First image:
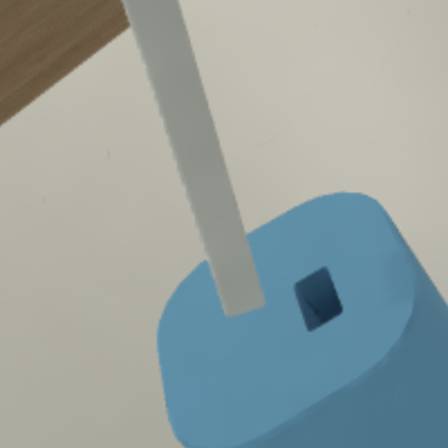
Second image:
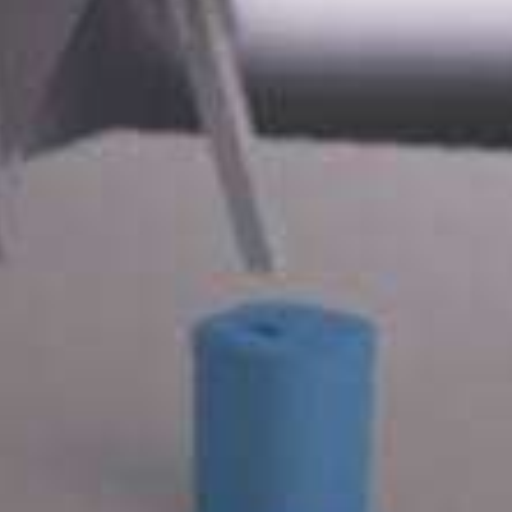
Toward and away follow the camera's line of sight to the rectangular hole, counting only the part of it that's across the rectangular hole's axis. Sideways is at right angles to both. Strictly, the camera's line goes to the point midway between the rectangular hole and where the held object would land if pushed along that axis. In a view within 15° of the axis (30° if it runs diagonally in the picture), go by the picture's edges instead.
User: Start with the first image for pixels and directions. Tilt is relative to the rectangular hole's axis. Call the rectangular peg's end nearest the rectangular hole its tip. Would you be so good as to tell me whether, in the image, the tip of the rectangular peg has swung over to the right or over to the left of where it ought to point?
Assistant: It has swung 15° over to the left.
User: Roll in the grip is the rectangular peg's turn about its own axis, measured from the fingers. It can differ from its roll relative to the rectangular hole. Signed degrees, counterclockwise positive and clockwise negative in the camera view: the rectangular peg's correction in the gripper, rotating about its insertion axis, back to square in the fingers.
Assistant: -25°
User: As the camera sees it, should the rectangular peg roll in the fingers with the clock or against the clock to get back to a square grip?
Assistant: with the clock
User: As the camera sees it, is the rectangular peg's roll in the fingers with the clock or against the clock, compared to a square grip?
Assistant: against the clock
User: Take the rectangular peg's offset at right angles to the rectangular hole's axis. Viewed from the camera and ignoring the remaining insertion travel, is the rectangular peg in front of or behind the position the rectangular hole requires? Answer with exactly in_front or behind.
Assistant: in_front
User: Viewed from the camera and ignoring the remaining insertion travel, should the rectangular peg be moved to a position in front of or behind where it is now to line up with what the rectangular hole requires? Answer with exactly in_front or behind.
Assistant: behind
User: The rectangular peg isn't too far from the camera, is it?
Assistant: No, it isn't.
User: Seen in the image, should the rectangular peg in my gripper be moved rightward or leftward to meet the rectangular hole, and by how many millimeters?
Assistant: Rightward, 7 mm
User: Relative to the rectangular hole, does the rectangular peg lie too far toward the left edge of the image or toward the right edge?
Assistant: It lies too far toward the left edge.
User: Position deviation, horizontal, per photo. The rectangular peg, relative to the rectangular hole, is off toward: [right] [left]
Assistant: Left
